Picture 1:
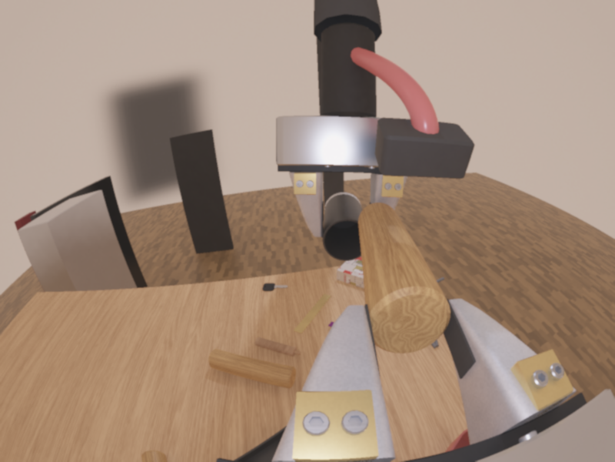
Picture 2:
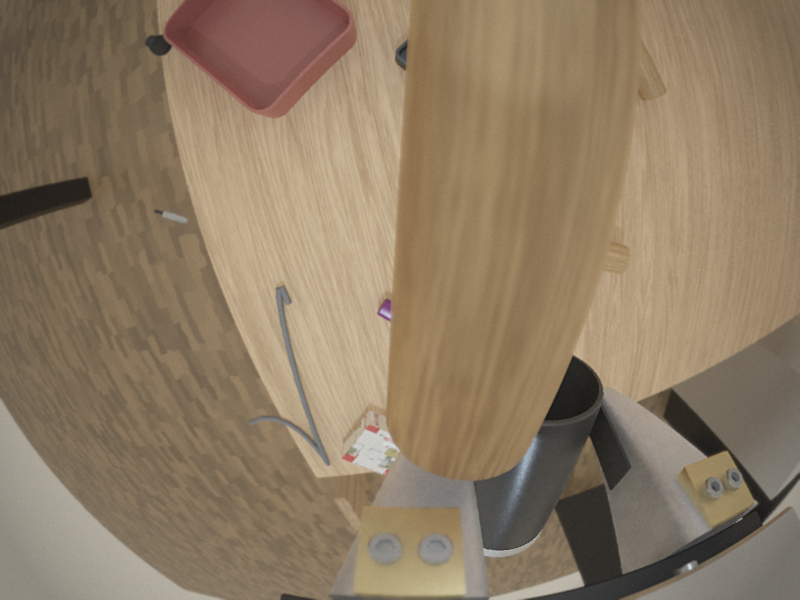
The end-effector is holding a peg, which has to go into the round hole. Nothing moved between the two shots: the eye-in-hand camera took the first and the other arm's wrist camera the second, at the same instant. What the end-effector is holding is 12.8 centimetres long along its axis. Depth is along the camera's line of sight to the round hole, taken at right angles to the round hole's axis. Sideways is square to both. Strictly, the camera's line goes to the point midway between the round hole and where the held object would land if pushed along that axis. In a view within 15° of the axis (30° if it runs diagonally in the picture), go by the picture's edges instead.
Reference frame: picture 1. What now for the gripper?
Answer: Tilt the peg's back end 7.9 deg away from the camera, pivoting on its tip. Shift the peg 28.8 mm left and 12.1 mm away from the camera. Then slide it straight in.
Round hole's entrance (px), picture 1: (346, 241)
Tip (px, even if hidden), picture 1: (377, 221)
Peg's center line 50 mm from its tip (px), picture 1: (385, 244)
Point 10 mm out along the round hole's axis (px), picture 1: (347, 247)
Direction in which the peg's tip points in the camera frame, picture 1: [0.15, -0.32, 0.93]
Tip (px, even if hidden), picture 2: (459, 423)
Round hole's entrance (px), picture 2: (536, 376)
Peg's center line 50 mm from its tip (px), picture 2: (510, 178)
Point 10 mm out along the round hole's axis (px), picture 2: (542, 345)
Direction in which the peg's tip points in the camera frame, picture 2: [-0.06, 0.88, 0.48]
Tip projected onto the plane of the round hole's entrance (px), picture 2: (458, 430)
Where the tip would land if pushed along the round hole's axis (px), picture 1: (377, 220)
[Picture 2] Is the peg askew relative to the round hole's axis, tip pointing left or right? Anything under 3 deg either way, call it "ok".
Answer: Left
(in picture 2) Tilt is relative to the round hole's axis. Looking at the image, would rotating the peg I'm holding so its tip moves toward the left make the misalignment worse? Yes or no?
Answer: Yes
